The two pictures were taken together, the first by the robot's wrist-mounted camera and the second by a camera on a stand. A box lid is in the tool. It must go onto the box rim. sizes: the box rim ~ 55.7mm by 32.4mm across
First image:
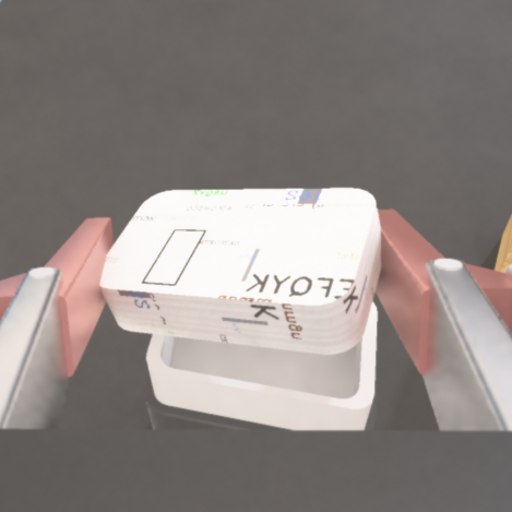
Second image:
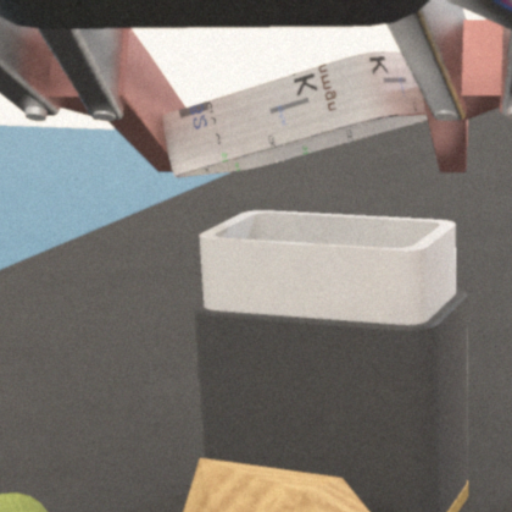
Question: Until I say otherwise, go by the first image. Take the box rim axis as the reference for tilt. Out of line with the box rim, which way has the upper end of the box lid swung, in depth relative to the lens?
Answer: Away from the lens

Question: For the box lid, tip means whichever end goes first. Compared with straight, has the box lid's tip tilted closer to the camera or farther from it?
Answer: Closer to the camera.

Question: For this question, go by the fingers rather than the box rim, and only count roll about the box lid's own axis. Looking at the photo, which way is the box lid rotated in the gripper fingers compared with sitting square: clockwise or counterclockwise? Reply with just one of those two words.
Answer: clockwise

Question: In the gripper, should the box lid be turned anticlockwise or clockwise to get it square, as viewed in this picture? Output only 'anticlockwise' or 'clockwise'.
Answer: anticlockwise

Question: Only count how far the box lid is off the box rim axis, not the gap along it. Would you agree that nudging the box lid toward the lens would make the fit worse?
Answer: No

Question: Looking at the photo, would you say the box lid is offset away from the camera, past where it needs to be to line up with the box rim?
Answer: Yes

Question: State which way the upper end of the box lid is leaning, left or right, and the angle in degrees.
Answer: Left, 14 degrees

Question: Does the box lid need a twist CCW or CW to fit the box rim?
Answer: It needs an 8° twist CCW.

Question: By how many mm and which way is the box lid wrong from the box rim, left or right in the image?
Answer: 4.2 mm left
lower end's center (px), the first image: (245, 283)
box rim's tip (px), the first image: (262, 332)
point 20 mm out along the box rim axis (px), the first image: (263, 286)
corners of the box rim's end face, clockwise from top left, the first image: (173, 267), (377, 297), (373, 412), (141, 369)
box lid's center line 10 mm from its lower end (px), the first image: (234, 251)
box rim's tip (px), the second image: (329, 229)
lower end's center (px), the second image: (309, 145)
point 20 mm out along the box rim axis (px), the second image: (326, 145)
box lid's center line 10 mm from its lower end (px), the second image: (299, 103)
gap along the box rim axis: 19.6 mm
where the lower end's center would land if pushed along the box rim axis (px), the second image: (312, 228)
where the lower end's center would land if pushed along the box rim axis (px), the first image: (246, 328)

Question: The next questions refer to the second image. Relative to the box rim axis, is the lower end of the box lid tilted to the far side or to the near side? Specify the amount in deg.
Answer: near side, 14°

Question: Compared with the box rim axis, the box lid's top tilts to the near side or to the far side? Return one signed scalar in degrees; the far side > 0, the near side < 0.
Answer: 14

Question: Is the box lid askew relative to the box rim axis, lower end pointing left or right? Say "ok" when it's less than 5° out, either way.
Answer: right

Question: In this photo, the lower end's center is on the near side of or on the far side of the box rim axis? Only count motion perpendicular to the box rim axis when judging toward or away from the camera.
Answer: far side

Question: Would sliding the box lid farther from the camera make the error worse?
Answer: Yes
